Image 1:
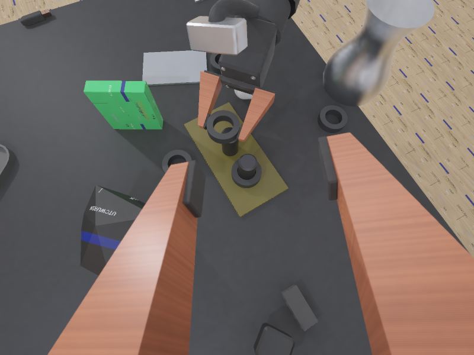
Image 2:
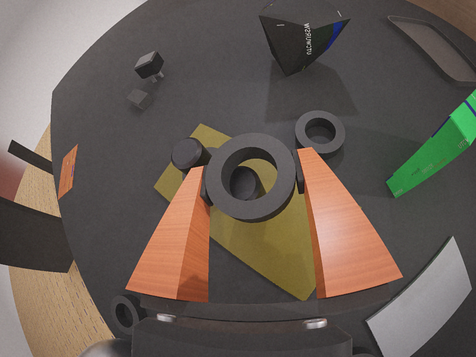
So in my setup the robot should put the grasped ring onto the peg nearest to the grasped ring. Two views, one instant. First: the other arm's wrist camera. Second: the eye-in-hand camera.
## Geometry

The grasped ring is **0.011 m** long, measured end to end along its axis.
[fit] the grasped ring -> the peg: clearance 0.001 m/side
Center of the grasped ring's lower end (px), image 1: (223, 129)
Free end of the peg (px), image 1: (230, 134)
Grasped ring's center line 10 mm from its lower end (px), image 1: (223, 125)
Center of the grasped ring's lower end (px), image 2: (253, 181)
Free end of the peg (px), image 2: (237, 184)
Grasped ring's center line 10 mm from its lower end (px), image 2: (249, 173)
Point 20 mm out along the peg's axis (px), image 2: (224, 168)
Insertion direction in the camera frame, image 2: [0.27, 0.35, 0.90]
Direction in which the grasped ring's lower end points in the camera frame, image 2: [0.27, 0.35, 0.90]
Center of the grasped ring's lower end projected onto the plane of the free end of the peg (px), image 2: (255, 184)
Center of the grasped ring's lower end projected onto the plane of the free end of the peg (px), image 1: (223, 131)
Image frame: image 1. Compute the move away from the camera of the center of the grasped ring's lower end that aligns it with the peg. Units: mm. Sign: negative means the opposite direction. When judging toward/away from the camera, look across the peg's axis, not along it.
-4.3
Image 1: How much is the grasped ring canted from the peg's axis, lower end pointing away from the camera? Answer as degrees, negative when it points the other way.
0.0
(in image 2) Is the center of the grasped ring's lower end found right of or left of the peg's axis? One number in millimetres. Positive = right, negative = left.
8.5
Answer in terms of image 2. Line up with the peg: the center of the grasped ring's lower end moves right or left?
Left
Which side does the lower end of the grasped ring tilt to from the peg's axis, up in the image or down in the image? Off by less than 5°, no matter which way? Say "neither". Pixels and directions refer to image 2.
neither
